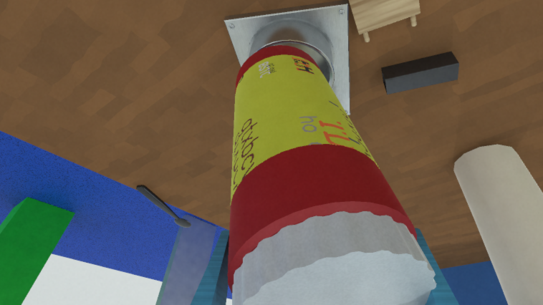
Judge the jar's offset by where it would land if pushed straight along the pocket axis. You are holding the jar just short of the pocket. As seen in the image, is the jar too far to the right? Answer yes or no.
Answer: No
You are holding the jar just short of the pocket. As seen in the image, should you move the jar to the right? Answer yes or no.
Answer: Yes
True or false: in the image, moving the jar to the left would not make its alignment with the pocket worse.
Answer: False
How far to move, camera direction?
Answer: 9.7 mm away from the camera.
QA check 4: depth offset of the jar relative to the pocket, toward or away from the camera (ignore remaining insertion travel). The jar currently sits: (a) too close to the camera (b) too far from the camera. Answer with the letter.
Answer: a
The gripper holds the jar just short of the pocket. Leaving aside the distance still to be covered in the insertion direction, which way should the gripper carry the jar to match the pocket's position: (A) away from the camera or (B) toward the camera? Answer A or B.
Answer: A
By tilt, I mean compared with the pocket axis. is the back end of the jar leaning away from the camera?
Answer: no
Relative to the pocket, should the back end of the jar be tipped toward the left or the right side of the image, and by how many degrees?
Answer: Toward the left side, 9 degrees
